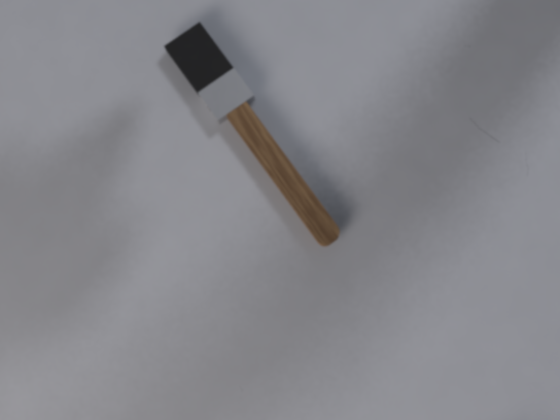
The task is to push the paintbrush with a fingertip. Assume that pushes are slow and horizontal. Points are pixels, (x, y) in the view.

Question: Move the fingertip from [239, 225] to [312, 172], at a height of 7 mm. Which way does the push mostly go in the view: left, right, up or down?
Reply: right

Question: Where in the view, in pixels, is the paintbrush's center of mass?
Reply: [245, 122]

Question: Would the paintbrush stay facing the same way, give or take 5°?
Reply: No.
